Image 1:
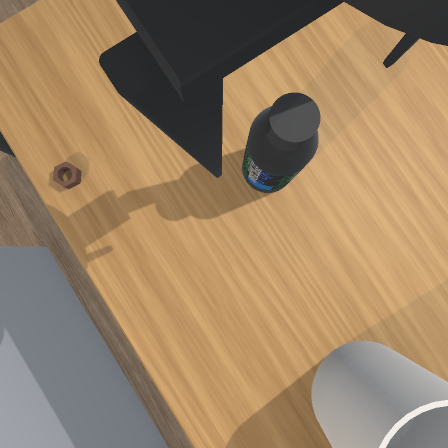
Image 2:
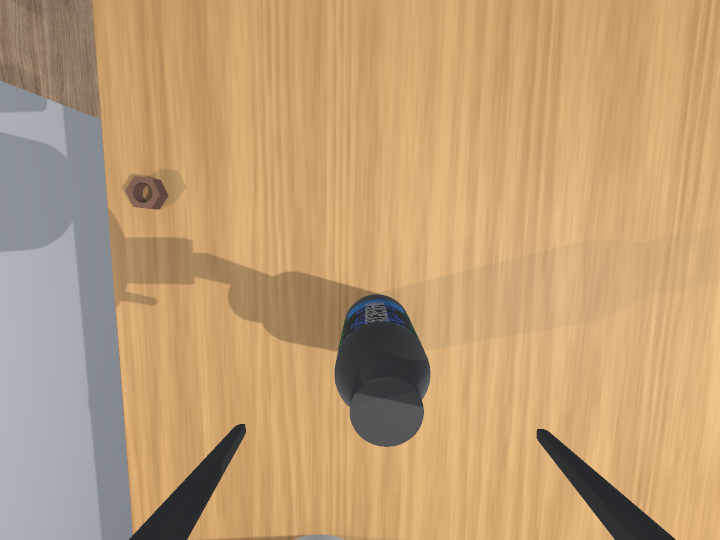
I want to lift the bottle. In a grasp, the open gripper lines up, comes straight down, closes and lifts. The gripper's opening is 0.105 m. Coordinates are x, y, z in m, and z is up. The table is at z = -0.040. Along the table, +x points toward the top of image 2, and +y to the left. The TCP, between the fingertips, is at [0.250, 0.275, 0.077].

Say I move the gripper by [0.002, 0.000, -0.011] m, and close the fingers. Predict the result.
It's held firmly, and lifts cleanly.

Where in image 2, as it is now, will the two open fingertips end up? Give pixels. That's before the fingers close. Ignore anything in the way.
[254, 406] and [522, 410]

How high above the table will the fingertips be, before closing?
0.105 m

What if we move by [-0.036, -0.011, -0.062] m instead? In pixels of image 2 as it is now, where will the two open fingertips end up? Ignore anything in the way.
[305, 425] and [497, 428]

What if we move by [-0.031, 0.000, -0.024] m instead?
[266, 463] and [505, 467]
